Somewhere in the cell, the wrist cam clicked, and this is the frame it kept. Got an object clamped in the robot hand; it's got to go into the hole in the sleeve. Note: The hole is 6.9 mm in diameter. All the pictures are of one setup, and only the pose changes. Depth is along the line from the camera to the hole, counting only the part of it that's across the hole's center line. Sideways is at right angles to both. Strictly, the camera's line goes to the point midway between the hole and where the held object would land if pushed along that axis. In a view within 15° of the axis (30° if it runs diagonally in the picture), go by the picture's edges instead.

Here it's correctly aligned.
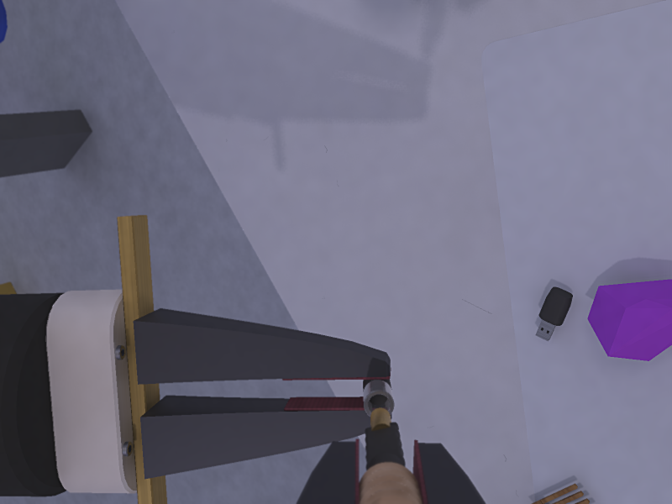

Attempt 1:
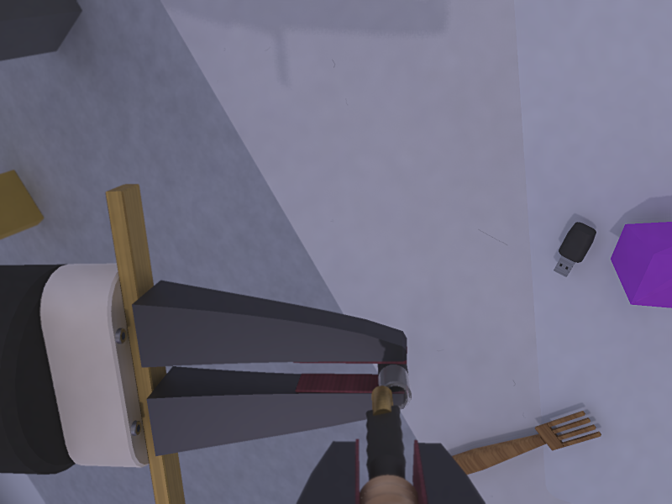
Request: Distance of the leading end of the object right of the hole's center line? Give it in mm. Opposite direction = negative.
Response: -4.0

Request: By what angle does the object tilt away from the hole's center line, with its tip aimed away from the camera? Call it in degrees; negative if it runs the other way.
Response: 0

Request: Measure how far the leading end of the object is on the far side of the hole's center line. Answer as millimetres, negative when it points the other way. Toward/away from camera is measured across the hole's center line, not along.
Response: -2.2

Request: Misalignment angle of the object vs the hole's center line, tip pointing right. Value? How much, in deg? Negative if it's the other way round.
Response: 0

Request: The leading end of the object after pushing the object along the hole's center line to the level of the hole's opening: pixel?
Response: [381, 390]

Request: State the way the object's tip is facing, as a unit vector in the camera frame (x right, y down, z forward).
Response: [0.04, -0.27, 0.96]

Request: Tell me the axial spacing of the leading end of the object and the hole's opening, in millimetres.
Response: 2.1 mm

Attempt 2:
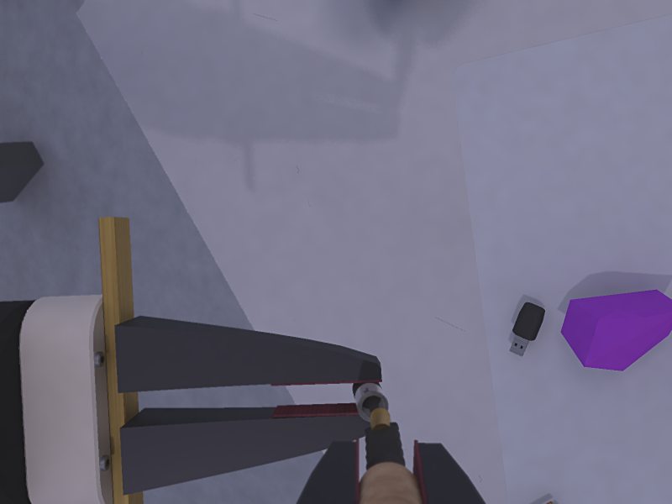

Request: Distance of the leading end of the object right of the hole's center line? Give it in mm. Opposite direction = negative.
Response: 0.9

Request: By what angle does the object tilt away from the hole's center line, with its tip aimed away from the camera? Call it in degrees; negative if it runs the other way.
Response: -2

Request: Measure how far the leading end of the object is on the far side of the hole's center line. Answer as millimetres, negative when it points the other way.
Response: 1.7

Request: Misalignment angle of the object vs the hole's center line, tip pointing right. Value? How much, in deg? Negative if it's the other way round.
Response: 5

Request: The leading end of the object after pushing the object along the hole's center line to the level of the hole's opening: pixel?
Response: [377, 411]

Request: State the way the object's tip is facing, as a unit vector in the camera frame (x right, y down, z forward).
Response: [0.03, -0.07, 1.00]

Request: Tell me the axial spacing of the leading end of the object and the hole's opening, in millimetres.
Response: 6.8 mm

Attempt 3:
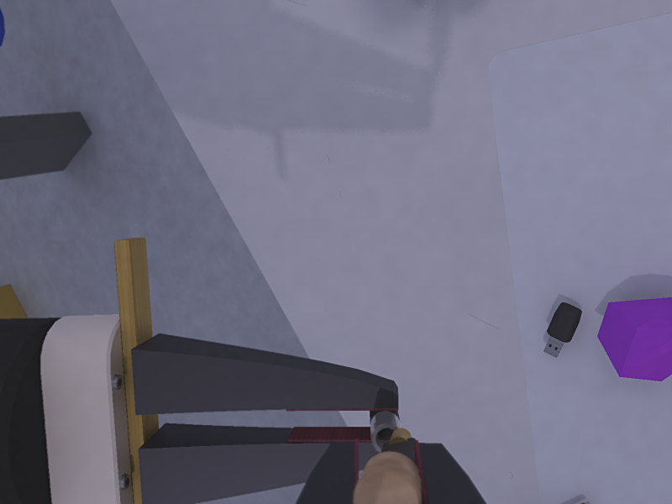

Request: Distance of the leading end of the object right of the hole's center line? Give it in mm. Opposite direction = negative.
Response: 4.3

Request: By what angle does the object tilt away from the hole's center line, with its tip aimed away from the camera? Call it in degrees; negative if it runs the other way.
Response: 11

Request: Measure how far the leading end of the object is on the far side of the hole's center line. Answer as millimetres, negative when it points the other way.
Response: -1.3

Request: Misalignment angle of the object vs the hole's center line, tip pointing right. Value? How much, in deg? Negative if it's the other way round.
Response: 5

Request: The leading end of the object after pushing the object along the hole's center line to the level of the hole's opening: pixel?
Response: [400, 433]

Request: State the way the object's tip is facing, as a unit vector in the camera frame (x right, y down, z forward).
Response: [0.15, 0.10, 0.98]

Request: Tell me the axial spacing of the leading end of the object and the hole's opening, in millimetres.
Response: 3.8 mm

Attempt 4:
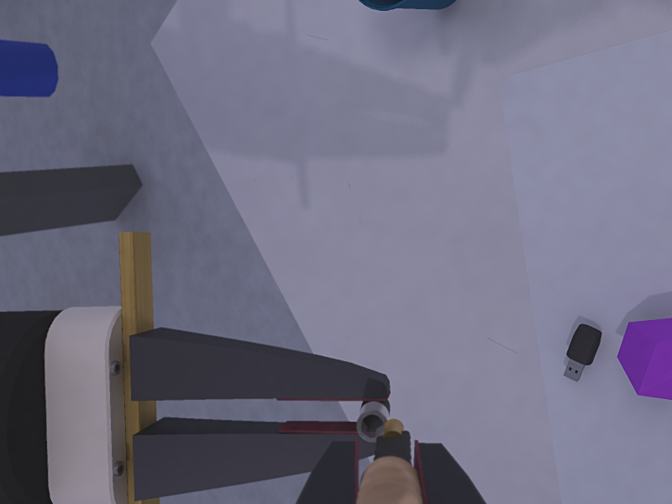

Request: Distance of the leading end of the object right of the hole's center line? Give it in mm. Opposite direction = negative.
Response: 6.5

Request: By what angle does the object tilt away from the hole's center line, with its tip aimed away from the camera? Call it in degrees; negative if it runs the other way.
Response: 0

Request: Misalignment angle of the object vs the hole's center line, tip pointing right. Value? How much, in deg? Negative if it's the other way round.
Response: 0

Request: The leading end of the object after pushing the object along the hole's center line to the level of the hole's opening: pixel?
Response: [394, 427]

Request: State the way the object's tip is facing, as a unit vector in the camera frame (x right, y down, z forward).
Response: [0.11, 0.03, 0.99]

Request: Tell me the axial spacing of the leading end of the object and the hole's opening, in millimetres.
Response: 1.5 mm

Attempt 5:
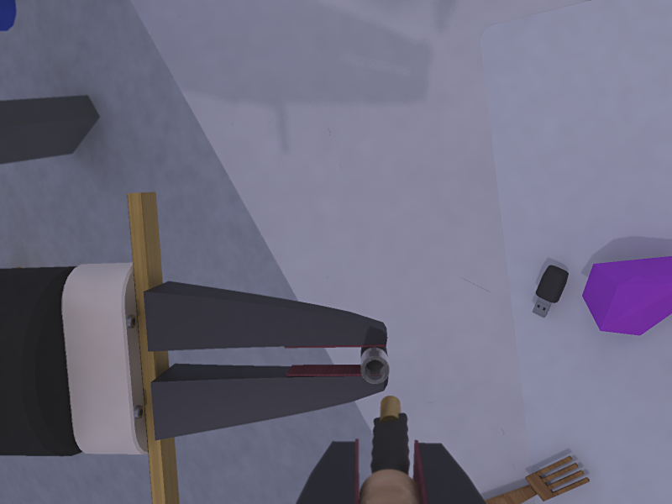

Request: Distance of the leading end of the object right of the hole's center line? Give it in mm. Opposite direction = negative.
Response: 3.9

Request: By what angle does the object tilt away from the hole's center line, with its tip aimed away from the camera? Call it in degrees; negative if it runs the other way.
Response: -5

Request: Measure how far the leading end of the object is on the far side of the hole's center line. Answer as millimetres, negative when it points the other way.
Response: 3.8

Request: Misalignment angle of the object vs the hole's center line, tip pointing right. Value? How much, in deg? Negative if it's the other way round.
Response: 3

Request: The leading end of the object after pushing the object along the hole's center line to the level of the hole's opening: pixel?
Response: [387, 380]

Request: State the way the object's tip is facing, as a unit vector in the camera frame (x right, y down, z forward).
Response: [0.09, -0.18, 0.98]

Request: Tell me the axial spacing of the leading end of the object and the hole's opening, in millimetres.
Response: 23.3 mm

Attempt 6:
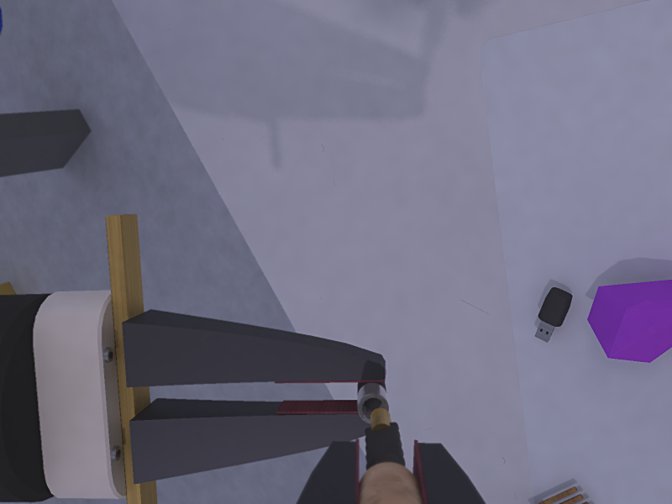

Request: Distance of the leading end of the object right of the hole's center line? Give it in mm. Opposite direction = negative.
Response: 1.9

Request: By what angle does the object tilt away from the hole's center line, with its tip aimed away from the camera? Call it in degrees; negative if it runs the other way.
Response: 0

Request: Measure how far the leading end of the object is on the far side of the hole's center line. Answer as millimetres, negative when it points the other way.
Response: 0.6

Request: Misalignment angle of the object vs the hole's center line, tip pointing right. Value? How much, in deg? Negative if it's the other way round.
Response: 0

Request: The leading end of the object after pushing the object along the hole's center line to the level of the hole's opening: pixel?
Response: [379, 410]

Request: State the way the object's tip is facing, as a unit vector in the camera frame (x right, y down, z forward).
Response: [0.03, -0.07, 1.00]

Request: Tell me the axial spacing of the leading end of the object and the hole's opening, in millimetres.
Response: 6.3 mm

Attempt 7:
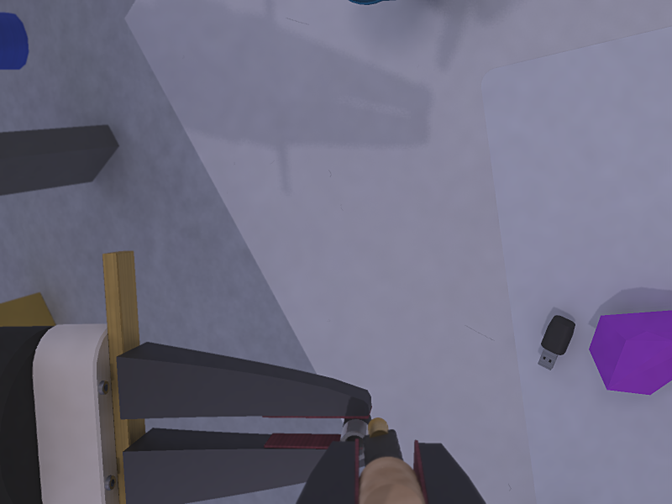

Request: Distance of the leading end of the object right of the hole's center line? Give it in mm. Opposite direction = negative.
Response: 6.7

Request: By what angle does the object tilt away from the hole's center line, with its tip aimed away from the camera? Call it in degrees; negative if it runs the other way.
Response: 4

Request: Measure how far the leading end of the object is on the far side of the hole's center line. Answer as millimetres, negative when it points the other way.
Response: -10.2

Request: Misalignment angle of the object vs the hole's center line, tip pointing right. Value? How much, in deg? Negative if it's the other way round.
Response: -3

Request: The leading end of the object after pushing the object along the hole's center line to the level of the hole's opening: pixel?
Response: [378, 416]

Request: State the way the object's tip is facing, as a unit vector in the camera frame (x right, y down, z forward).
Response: [0.02, 0.02, 1.00]

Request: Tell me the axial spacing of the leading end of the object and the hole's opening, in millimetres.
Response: 9.4 mm
